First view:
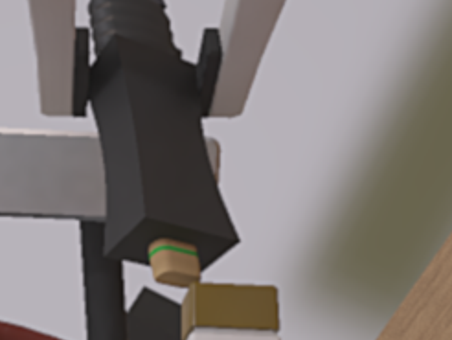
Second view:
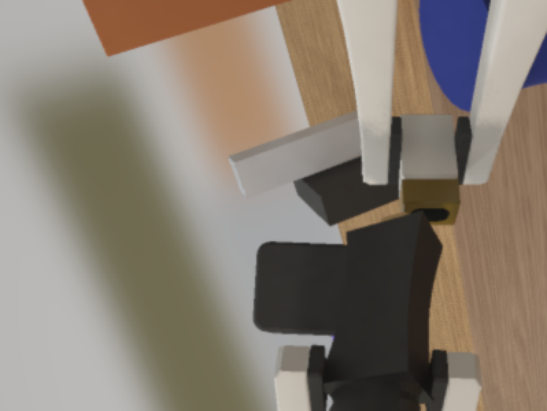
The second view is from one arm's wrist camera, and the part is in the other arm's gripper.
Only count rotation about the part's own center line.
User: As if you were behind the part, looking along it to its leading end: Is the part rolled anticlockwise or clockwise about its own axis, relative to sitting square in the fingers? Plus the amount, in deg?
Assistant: Anticlockwise, 28°
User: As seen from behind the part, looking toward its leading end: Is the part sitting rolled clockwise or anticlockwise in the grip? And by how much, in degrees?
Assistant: Anticlockwise, 28°
